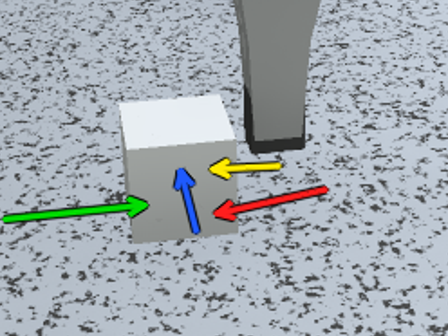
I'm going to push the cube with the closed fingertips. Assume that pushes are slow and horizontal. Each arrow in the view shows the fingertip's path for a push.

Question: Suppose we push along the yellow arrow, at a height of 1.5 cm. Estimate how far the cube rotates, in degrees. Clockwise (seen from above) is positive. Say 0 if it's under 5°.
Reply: 0
